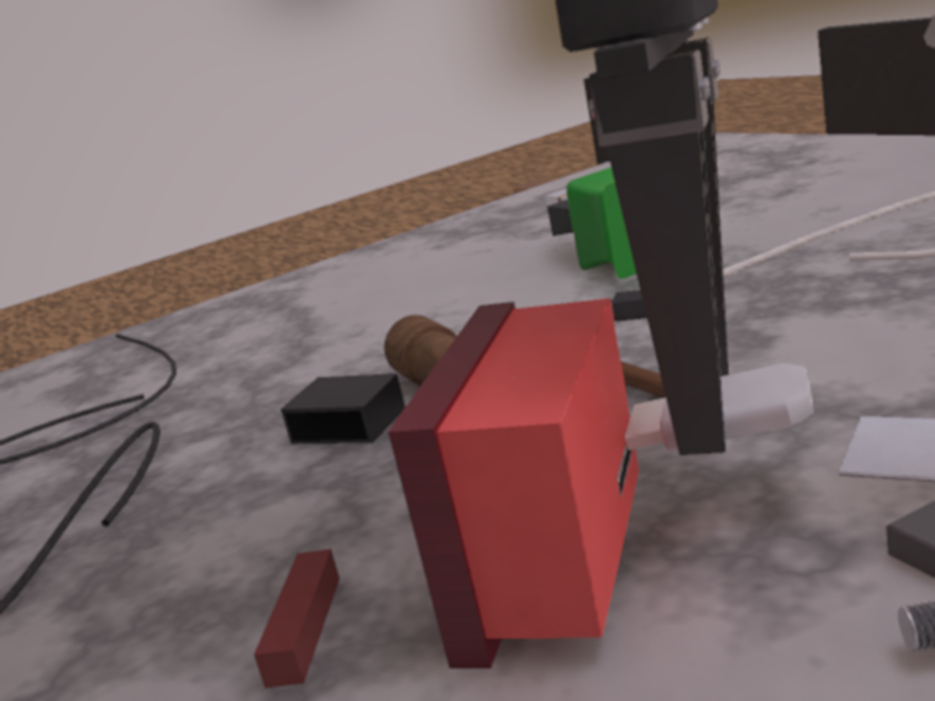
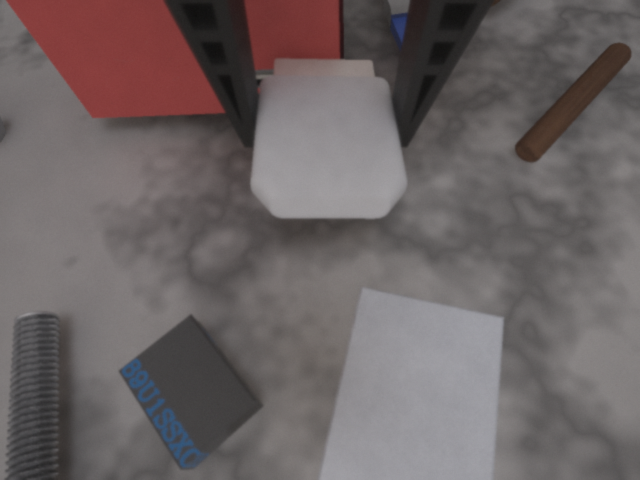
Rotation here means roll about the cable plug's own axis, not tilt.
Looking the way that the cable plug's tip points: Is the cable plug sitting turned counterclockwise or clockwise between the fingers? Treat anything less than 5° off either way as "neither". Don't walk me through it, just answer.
neither
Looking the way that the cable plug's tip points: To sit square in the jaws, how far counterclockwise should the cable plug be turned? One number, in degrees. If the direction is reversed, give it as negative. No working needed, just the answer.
+2
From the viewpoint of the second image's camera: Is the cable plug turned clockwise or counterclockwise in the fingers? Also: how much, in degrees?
2° clockwise
